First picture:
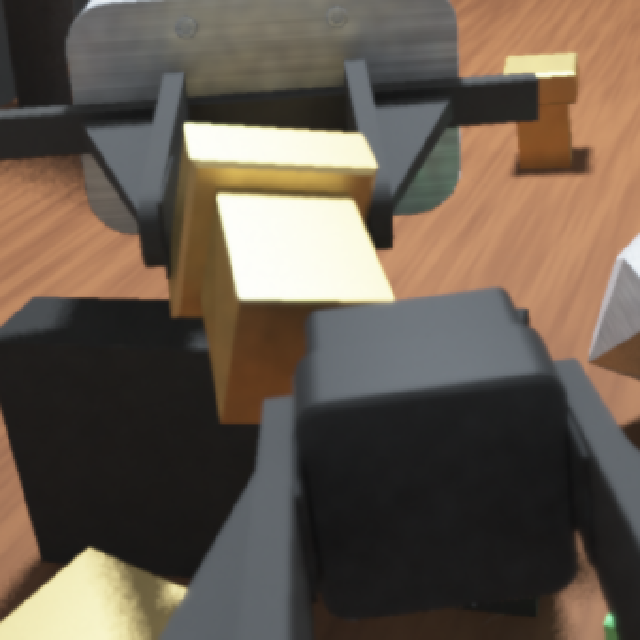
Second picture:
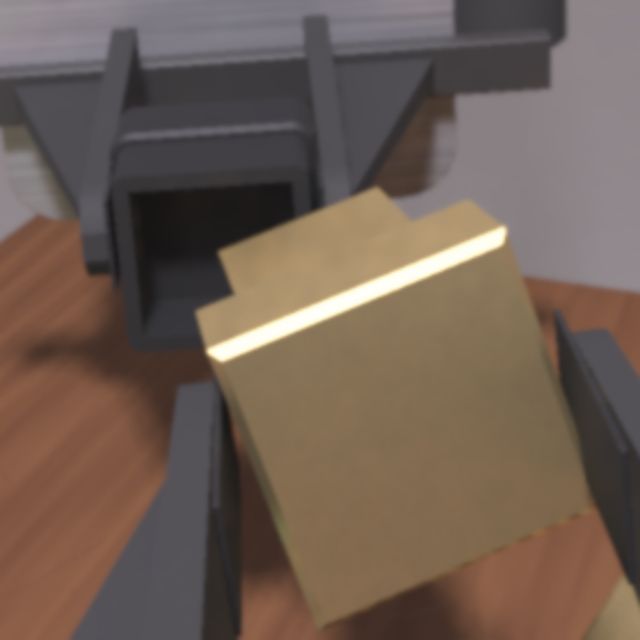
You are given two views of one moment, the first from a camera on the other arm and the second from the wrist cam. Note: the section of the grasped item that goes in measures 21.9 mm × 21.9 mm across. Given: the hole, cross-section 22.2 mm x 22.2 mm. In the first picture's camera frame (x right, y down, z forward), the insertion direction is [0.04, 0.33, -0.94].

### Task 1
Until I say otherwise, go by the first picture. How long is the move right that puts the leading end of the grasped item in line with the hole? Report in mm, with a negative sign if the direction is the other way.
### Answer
+14.5
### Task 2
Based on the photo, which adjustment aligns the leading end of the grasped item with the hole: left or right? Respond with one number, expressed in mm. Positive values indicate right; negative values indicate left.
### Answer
+14.5
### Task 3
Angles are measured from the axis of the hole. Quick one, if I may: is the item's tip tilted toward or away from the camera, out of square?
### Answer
Away
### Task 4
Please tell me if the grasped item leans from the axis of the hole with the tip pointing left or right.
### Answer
Right
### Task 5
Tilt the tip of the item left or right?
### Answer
Left
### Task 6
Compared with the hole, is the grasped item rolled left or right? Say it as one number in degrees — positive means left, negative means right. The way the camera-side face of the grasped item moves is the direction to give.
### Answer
-16
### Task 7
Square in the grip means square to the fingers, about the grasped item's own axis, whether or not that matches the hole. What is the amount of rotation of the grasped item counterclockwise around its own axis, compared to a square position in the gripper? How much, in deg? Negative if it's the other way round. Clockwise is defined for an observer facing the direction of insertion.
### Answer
+12
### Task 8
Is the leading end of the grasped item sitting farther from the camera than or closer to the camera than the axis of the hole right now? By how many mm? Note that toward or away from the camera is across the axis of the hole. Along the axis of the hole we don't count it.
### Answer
Farther, 0.7 mm
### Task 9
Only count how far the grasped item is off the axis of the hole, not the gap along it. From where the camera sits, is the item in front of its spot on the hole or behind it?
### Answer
behind
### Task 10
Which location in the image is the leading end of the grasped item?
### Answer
x=306, y=362
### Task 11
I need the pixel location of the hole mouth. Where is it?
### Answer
x=417, y=388
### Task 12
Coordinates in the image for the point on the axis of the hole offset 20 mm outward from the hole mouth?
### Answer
x=401, y=316
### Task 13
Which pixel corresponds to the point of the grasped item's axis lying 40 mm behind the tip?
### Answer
x=265, y=215
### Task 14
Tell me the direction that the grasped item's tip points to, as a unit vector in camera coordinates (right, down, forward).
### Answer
[0.20, 0.46, -0.86]
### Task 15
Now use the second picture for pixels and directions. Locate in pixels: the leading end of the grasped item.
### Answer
x=327, y=296
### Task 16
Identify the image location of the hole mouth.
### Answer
x=216, y=261
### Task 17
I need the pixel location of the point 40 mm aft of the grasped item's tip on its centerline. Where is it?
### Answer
x=403, y=418
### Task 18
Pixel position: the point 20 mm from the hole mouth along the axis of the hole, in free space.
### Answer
x=213, y=335
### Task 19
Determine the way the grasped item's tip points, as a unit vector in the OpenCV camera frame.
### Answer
[-0.14, -0.11, 0.98]
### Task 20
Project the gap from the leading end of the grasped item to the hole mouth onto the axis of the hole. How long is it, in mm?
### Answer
11.1 mm
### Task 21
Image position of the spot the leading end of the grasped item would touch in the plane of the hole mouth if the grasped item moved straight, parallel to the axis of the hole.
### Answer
x=322, y=257
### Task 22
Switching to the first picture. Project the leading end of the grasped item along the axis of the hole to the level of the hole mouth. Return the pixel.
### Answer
x=308, y=406
